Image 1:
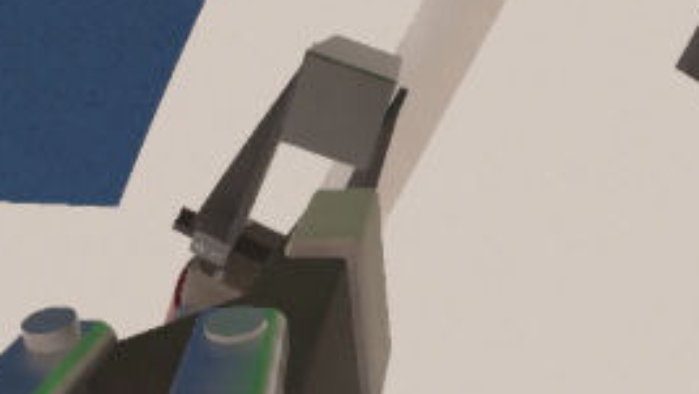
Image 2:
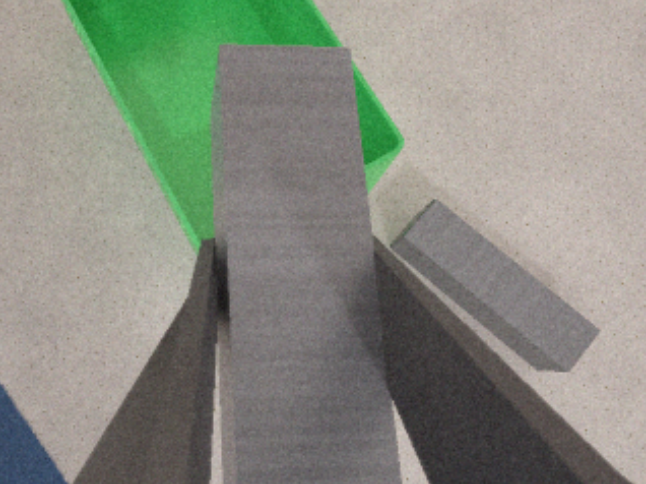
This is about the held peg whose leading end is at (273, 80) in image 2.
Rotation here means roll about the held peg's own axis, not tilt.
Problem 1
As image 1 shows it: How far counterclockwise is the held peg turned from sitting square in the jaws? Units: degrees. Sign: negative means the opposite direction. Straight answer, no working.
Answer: +7
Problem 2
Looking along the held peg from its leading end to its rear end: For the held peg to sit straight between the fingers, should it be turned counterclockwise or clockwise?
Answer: clockwise
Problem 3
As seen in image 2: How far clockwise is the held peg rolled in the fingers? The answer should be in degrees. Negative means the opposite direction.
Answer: +7
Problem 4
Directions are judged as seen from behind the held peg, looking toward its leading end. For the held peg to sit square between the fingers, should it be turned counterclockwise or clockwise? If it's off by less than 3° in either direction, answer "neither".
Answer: counterclockwise
